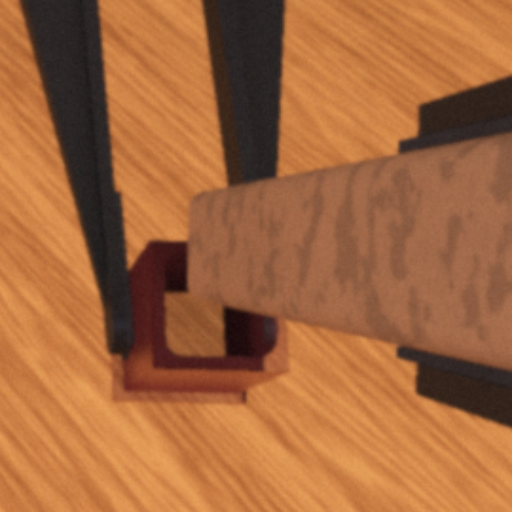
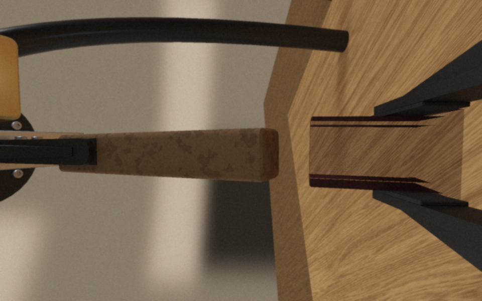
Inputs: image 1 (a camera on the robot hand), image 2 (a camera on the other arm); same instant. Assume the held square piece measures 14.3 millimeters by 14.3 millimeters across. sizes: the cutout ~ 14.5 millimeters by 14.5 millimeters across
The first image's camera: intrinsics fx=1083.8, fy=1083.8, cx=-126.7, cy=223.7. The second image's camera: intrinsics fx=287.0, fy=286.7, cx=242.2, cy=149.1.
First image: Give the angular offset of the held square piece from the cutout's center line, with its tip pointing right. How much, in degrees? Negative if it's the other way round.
-1
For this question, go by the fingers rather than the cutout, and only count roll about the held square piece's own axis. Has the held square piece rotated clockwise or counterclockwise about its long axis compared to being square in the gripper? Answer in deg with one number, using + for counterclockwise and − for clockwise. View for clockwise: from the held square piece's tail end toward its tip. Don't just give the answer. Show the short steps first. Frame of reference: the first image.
Across its tip, its midline runs from x=242, y=296 to x=243, y=196
Square in the fingers, that would run from x=242, y=296 to x=243, y=196
So it's rolled about 0°
Answer: 0
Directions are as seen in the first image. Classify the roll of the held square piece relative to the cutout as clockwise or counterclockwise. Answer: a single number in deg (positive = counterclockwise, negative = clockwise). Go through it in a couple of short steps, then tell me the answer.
Across its tip, its midline runs from x=242, y=296 to x=243, y=196
Matched to the cutout, that would run from x=242, y=296 to x=243, y=196
So it's rolled about 0°
Answer: 0
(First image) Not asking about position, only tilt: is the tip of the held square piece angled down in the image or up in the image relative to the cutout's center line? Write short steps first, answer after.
Tip at x=242, y=246
50 mm back along its center line: x=406, y=249
If it were straight, that would be at x=383, y=114
The difference has a component of 131.9 px down in the image
At about 11.36 px/mm, that's 131.9 / 11.36 = 11.6 mm
Its tail end leans asin(11.6 / 50) = 13° that way, so its tip points up in the image
Answer: Up
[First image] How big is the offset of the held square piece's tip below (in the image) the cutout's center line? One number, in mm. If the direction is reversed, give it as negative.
-5.7
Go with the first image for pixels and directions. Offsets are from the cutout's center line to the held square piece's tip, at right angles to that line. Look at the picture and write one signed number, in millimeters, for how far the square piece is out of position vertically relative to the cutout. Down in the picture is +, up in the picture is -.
-5.7 mm
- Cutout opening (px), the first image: x=218, y=304
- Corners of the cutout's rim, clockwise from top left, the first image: x=163, y=252, x=269, y=253, x=275, y=357, x=167, y=355
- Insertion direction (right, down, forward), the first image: [0.09, 0.25, 0.96]
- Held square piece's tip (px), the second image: x=271, y=154
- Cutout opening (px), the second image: x=309, y=150
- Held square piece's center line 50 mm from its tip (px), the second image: x=137, y=153
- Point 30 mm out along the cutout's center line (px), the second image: x=210, y=148
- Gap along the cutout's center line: 10.4 mm
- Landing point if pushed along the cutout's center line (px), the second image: x=309, y=155
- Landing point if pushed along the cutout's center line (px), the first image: x=224, y=263
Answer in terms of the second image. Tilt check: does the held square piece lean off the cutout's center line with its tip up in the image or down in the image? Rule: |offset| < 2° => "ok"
ok
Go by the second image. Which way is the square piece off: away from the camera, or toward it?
toward
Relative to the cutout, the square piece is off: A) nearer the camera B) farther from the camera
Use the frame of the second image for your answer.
A
